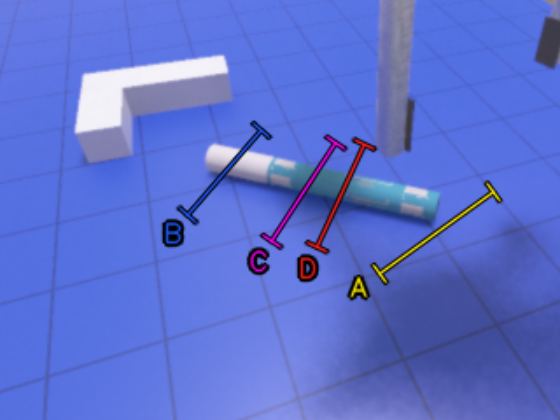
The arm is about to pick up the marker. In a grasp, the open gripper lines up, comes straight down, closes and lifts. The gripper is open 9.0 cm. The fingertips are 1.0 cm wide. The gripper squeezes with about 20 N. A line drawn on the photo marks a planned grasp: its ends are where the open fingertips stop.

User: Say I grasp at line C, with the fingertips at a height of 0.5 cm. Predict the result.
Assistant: It's held firmly, and lifts cleanly.
